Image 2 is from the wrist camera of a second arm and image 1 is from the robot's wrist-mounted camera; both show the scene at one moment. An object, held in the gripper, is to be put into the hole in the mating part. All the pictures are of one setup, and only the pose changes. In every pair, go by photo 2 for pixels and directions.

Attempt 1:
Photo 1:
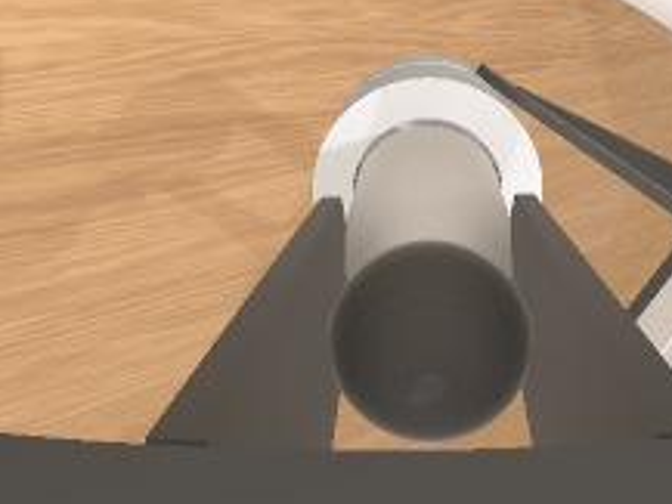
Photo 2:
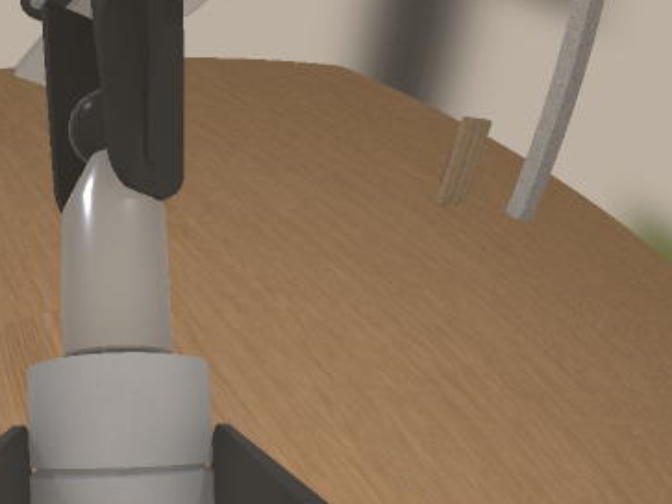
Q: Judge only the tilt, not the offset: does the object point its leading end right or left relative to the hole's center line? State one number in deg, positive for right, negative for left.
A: 0
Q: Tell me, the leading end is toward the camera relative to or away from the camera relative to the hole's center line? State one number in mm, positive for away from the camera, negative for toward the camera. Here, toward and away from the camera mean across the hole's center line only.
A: 0.0
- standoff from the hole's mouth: 2.4 mm

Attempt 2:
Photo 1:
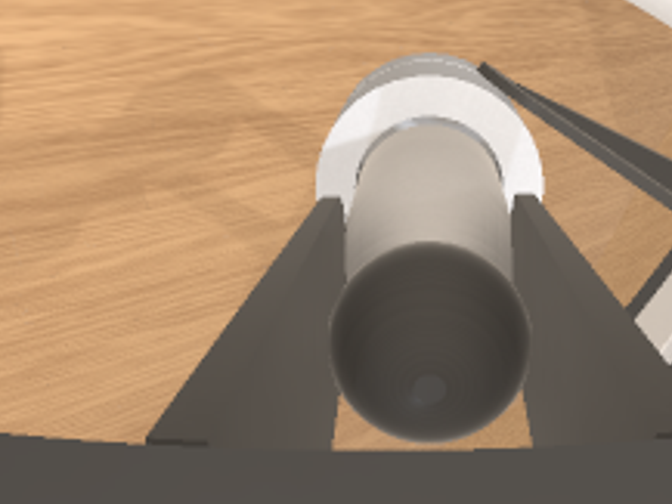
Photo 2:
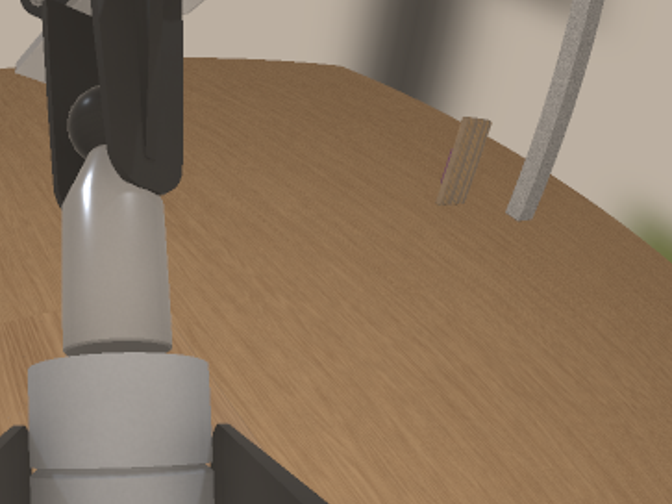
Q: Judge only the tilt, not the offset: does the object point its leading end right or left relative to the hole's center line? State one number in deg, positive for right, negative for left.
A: 0
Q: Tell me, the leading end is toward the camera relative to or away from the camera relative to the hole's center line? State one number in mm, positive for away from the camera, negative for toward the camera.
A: 0.1
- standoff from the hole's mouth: 3.9 mm

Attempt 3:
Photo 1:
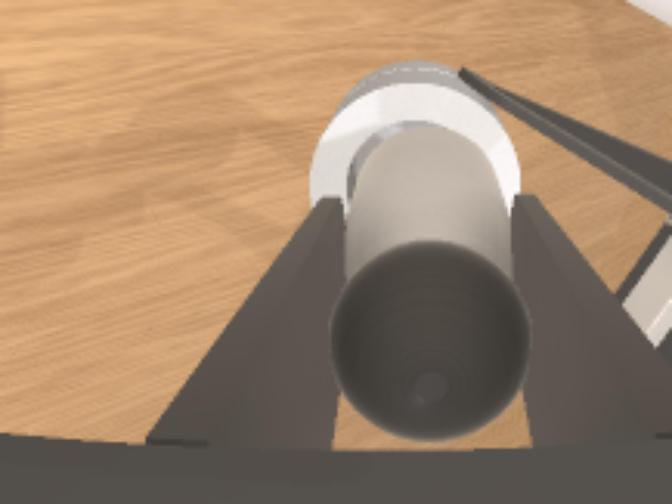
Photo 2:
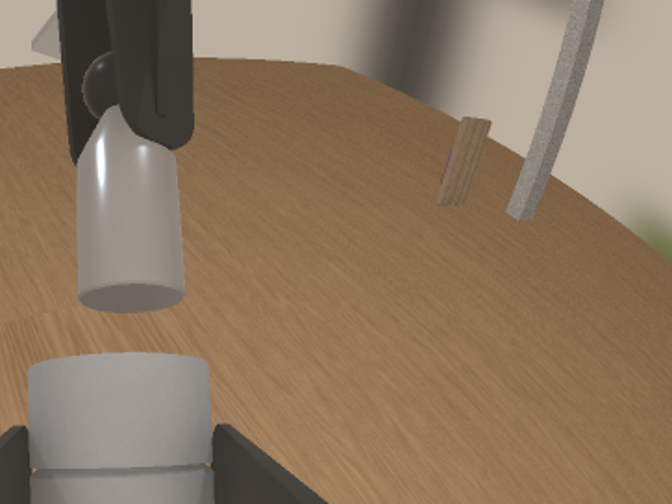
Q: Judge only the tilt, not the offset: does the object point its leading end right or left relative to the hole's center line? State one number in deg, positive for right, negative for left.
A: 0
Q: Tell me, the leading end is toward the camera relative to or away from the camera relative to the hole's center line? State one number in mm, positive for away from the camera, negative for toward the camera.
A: -0.4
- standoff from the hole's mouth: 15.5 mm

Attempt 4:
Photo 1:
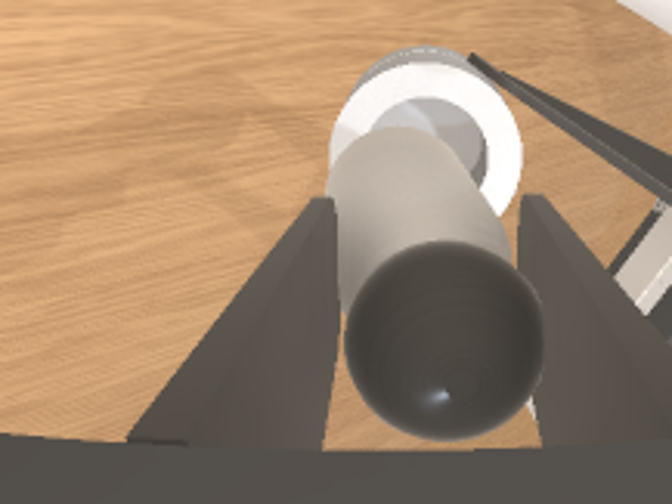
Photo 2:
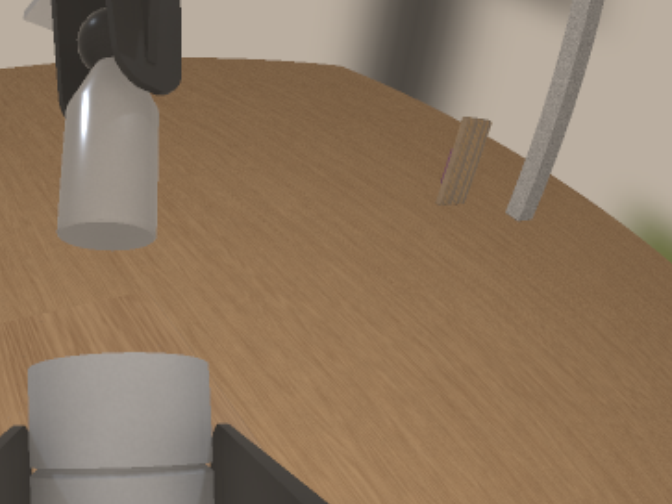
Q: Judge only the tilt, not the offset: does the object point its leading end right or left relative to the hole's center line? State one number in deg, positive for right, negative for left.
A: -4
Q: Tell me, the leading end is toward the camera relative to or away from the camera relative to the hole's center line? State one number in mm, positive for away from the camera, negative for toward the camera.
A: 4.6
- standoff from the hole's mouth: 32.9 mm
